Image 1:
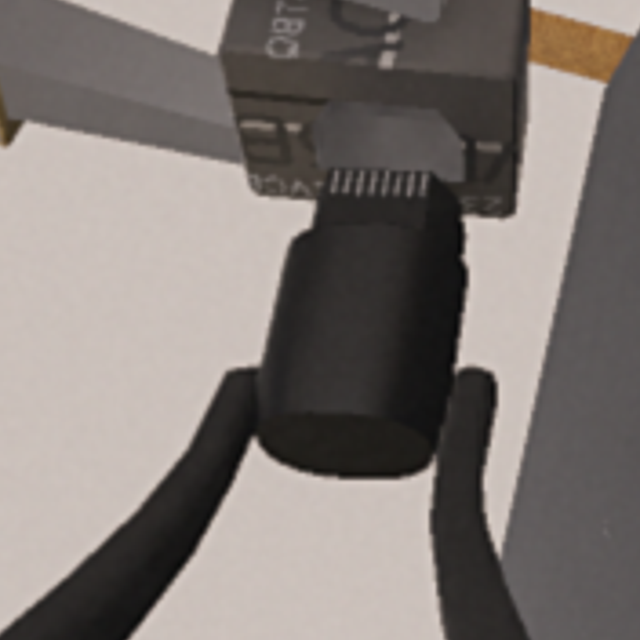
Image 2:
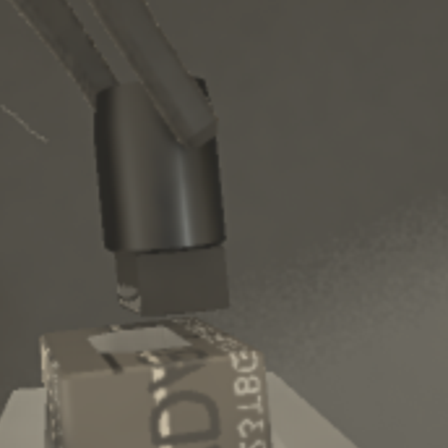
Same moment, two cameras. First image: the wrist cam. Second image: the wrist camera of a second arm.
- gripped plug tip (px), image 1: [390, 201]
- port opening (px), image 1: [387, 141]
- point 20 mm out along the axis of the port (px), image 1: [362, 275]
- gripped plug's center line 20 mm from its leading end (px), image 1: [365, 336]
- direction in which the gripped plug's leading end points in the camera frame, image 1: [0.05, -0.85, 0.53]
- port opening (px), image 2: [135, 339]
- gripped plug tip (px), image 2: [169, 306]
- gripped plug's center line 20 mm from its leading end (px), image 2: [157, 180]
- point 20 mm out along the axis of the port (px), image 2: [122, 212]
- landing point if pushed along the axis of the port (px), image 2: [172, 334]
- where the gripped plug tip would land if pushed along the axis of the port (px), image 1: [395, 172]
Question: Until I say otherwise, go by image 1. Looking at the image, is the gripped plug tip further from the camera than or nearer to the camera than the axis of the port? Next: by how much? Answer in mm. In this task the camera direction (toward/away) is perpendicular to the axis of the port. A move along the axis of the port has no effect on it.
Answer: 6 mm further
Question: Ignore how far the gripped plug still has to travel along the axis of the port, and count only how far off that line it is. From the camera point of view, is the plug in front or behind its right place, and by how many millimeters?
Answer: Behind, 6 mm
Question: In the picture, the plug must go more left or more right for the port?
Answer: More left
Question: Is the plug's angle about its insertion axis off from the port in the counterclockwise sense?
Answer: Yes.
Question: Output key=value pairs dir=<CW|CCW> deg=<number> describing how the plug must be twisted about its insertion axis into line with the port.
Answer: dir=CW deg=5
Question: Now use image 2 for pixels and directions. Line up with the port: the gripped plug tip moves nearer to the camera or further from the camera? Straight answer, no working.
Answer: nearer
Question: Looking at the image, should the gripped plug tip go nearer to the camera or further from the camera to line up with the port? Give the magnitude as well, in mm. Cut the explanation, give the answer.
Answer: 2 mm nearer
